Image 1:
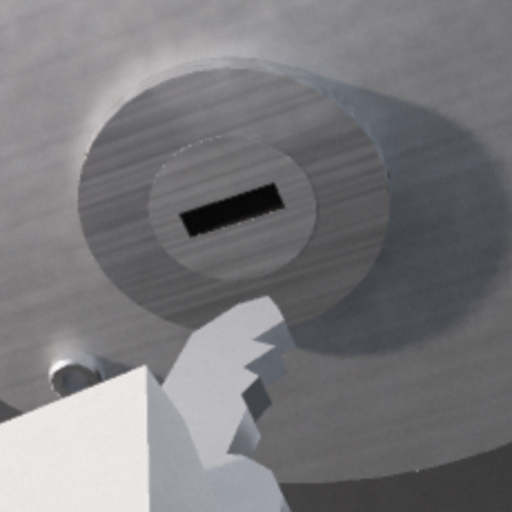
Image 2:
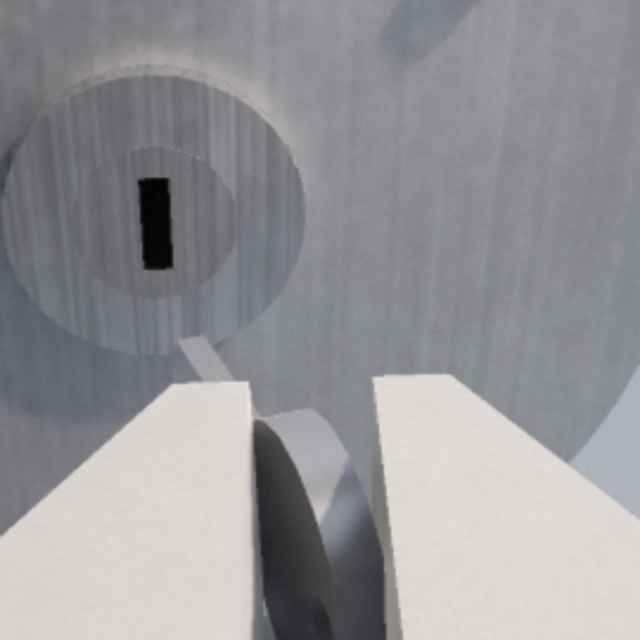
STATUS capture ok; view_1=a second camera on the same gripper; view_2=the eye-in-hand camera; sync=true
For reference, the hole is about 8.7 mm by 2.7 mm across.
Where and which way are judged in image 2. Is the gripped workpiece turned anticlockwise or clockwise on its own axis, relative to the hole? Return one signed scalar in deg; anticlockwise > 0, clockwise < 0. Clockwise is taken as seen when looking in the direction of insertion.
3
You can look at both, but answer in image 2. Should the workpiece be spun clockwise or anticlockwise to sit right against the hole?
clockwise
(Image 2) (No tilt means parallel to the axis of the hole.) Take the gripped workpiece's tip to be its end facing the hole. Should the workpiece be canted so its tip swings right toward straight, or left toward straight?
Right
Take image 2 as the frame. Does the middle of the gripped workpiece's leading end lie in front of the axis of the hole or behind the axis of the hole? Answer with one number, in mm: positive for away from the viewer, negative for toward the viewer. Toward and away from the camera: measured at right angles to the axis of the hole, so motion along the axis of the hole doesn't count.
3.5
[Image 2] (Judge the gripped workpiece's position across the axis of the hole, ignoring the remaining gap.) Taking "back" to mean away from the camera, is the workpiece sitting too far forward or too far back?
too far back
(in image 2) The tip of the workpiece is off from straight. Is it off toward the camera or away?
away
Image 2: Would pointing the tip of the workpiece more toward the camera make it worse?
No
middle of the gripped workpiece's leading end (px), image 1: [258, 312]
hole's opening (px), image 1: [231, 210]
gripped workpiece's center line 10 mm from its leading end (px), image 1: [223, 383]
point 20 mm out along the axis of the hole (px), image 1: [218, 356]
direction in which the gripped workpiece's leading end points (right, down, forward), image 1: [0.31, -0.47, 0.83]
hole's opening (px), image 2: [156, 224]
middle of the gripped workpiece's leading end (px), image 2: [185, 370]
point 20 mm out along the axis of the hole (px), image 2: [172, 349]
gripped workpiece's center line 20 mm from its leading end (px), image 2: [261, 488]
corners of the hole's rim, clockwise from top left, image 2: [137, 178], [169, 177], [173, 269], [143, 270]
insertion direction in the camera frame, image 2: [-0.14, -0.67, 0.73]
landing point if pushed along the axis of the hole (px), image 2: [170, 260]
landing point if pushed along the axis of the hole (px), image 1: [265, 187]
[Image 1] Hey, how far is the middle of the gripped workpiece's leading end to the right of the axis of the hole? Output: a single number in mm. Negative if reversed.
2.7
